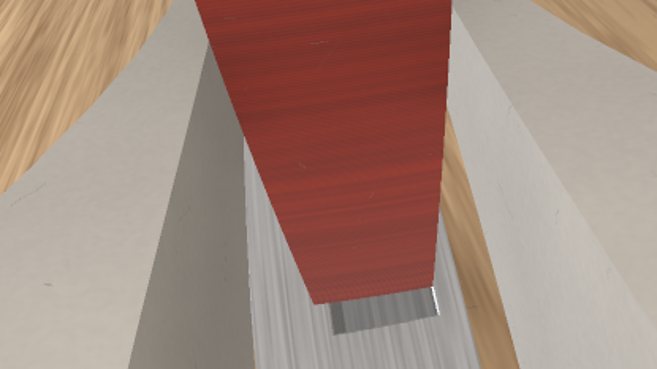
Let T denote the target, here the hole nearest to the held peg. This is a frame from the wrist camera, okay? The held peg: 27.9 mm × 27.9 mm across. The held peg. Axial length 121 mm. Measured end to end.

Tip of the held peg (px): (364, 243)
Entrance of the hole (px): (377, 278)
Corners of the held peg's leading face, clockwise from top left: (301, 201), (411, 185), (432, 286), (313, 305)
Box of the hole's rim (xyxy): [320, 225, 437, 334]
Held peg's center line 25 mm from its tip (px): (358, 202)
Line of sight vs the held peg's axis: 22°
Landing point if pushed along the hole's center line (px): (378, 283)
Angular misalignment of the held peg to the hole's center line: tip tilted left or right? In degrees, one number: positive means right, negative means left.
-3
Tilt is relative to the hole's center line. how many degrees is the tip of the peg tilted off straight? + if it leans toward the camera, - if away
-3°
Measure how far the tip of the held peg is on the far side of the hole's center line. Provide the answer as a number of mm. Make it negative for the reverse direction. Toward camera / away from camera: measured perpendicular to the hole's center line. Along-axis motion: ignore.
-1
